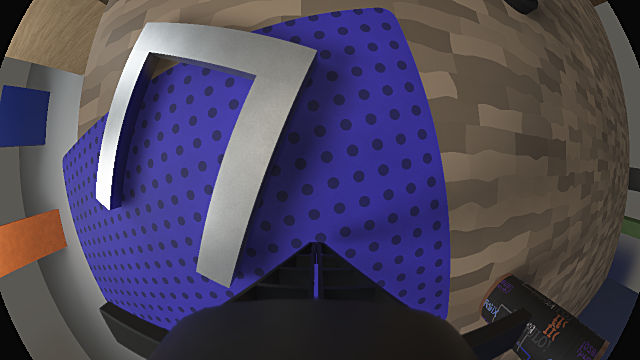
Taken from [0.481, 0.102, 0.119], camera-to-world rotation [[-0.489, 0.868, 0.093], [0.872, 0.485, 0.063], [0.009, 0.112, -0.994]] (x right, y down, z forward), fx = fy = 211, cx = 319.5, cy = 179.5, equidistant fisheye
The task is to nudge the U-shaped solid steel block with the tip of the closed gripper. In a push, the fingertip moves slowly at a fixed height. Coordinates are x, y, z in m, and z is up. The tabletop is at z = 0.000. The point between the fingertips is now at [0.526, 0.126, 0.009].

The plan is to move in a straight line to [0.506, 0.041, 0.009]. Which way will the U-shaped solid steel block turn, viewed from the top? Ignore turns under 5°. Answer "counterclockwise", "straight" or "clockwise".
straight
